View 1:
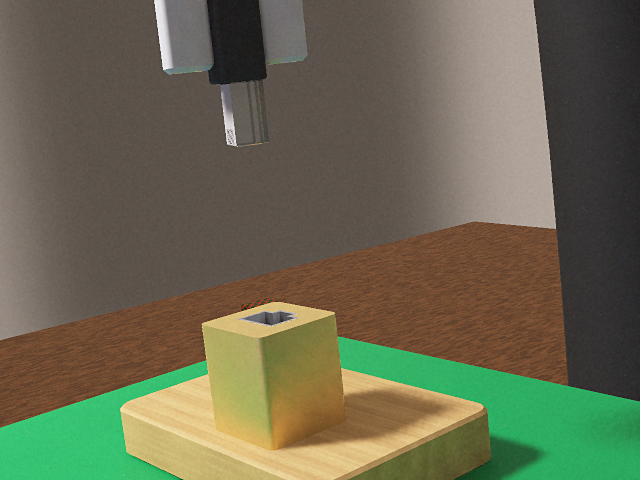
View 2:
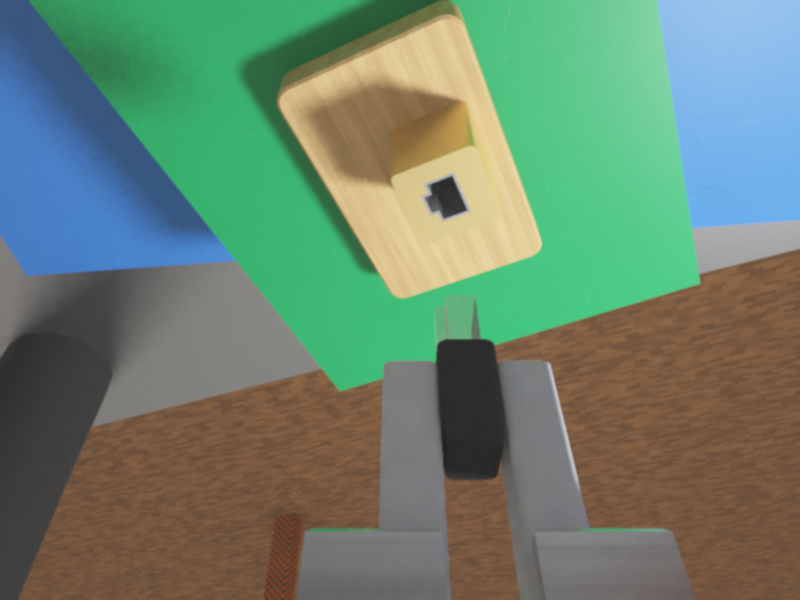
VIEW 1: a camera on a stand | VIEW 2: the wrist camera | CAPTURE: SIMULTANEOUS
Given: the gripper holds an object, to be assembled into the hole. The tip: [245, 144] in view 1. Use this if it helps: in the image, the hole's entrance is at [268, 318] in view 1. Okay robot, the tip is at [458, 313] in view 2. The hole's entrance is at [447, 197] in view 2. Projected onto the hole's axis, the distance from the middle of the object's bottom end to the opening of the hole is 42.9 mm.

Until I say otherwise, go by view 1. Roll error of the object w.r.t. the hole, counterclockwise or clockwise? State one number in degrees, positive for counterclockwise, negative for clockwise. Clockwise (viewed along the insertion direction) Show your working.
Across its tip, its midline runs from [227, 146] to [262, 142]
Matched to the hole, that would run from [230, 146] to [259, 142]
So it's rolled about 24° clockwise
Answer: -24
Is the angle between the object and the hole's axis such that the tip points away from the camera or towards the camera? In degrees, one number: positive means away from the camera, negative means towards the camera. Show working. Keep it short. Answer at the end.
If it were straight, the object would be seen about 86° from end-on
It's seen about 86° from end-on
Its rear end leans 86 - 86 = 0°
Answer: 0
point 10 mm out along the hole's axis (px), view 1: [263, 279]
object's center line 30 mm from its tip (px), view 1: [230, 18]
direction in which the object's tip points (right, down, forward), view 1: [0.10, 0.98, 0.17]
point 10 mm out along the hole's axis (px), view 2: [450, 218]
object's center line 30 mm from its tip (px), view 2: [469, 420]
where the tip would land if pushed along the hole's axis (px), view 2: [446, 208]
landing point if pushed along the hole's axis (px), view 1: [265, 315]
